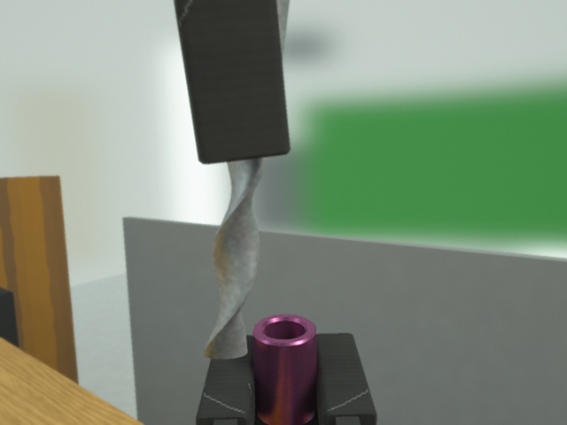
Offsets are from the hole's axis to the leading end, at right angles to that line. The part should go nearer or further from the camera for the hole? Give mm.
Further, 9.6 mm.
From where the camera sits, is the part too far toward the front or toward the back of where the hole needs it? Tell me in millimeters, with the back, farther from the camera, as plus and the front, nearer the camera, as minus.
-9.6 mm
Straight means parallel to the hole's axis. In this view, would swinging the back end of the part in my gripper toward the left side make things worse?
No
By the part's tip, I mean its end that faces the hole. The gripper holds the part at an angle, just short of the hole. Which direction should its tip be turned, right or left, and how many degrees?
Right, 8.2 degrees
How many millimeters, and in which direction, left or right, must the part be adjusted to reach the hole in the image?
11.4 mm, right
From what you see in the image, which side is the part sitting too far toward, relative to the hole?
The left
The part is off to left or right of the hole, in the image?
Left
